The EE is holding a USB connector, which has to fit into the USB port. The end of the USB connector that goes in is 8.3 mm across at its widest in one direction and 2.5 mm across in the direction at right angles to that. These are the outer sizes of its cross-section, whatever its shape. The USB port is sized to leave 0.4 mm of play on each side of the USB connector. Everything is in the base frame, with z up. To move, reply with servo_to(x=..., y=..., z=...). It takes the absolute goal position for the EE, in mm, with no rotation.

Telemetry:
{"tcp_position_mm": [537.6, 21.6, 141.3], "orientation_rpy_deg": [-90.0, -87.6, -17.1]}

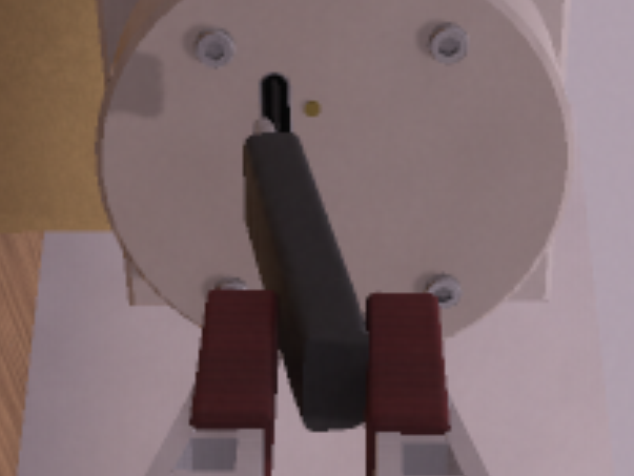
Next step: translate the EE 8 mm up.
servo_to(x=537.6, y=21.6, z=149.3)
